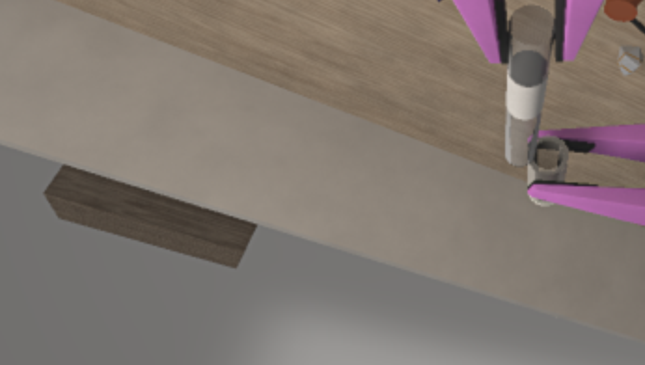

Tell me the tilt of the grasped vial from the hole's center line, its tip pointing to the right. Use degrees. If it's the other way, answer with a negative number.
-3
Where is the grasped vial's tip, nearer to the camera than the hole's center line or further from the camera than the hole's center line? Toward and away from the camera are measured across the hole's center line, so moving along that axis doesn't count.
Nearer
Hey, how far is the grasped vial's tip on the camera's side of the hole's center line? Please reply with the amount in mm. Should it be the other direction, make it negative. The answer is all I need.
7
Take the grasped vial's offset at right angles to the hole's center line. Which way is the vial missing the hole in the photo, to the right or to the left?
It's missing it to the left.
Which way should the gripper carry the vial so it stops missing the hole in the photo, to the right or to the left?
It should carry it to the right.
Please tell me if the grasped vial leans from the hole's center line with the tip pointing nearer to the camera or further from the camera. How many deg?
Further, 1°
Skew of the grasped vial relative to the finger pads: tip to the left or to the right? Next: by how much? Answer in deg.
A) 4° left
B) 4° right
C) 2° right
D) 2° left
A
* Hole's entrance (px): (548, 154)
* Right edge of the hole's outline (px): (563, 154)
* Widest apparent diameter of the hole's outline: 31 px
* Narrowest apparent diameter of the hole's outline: 29 px
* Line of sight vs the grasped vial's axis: 19°
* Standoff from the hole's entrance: 22 mm
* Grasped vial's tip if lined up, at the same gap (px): (549, 133)
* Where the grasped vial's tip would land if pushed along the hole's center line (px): (520, 172)
